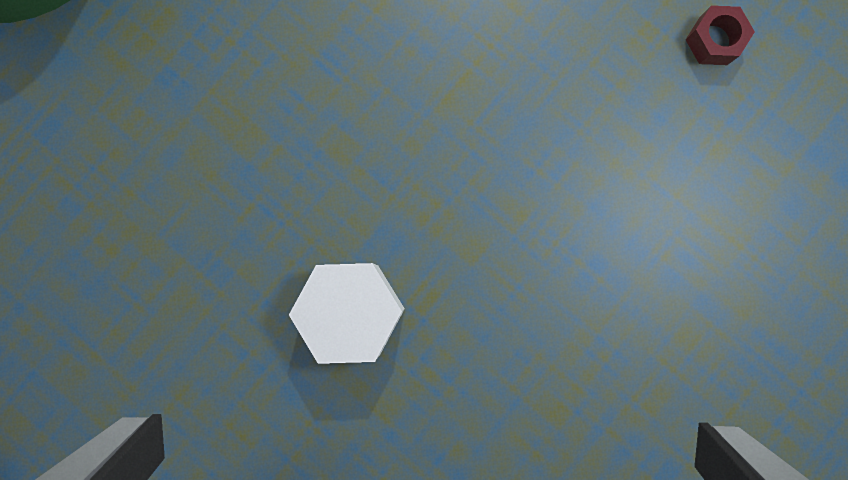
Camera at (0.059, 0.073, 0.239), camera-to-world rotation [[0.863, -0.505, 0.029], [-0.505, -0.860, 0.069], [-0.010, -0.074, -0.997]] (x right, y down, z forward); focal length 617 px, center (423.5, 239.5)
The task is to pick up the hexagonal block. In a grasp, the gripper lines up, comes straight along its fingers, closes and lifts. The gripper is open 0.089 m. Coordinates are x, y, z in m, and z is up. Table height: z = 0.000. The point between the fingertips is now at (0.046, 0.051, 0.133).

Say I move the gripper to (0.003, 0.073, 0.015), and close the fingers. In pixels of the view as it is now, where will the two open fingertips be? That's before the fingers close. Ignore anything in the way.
(170, 362) and (418, 366)

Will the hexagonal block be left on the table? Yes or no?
Yes
